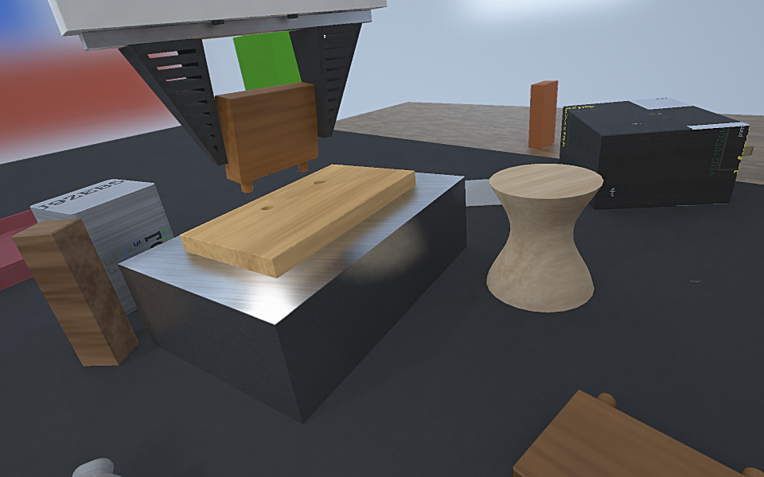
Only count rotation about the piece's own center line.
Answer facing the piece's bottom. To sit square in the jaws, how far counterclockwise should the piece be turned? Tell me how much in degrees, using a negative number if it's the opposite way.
16
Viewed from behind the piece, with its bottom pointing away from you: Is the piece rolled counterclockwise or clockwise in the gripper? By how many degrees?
Counterclockwise, 16°
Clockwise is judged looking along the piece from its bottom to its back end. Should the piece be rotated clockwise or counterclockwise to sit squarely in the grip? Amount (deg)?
Counterclockwise, 16°
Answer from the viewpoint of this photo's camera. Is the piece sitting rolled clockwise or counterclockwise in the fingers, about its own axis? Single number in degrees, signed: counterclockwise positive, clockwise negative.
16
